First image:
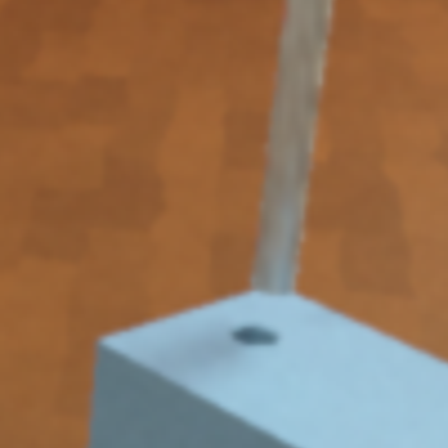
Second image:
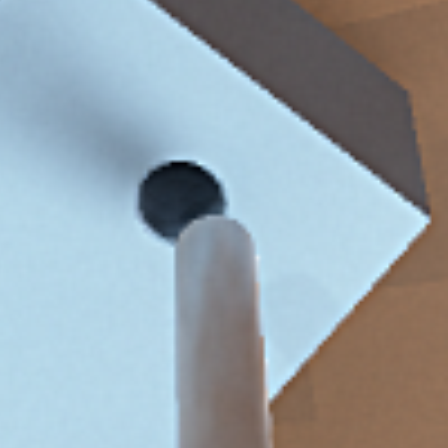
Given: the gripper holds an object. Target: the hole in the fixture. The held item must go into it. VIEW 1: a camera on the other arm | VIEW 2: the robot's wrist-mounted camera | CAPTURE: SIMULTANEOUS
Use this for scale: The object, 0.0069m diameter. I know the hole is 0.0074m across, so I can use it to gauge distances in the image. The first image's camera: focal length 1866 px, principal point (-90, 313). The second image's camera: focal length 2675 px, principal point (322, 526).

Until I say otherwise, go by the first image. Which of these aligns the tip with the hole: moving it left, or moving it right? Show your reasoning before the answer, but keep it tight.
Tip at (272, 287), hole at (255, 335)
Gap along the axis ≈ 7.4 mm
Pushed straight in, it lands at (267, 329)
Its miss has a component of 11.4 px right
Scale that way ≈ 6.27 px/mm
Offset = 11.4 / 6.27 = 1.8 mm
Answer: Left
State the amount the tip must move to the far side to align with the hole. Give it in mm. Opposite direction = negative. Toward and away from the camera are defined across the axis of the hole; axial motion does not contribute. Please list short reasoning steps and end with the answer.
The first image: tip at (272, 287), hole at (255, 335)
The second image: tip at (215, 253), hole at (180, 202)
Let g be the gap along the axis, d the offset away from the first image's camera, and s the offset to the right in the first image
s ≈ 1.8 mm
In the first image it looks 8.0 mm out along the axis: 0.91 g + 0.41 d = 8.0
In the second image it looks 3.1 mm across the axis (right is positive): 1.0 d + 0.09 s = 3.1
Solving: g = 7.5 mm, d = 2.9 mm
Answer: -2.9
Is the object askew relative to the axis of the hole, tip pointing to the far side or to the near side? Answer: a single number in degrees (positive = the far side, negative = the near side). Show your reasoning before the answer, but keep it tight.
If it were straight, the object would be seen about 67° from end-on
It's seen about 69° from end-on
Its tail end leans 69 - 67 = 2° to the far side, so its tip points to the near side
Answer: -2
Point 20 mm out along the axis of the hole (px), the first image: (269, 220)
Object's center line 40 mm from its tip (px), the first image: (303, 45)
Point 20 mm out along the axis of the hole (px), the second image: (176, 291)
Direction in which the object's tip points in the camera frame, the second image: [-0.05, -0.46, 0.88]
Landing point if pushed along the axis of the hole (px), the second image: (215, 221)
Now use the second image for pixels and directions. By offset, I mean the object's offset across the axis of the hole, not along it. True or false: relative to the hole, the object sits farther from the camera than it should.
True
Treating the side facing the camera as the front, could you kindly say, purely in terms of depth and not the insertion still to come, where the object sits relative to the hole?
Behind it
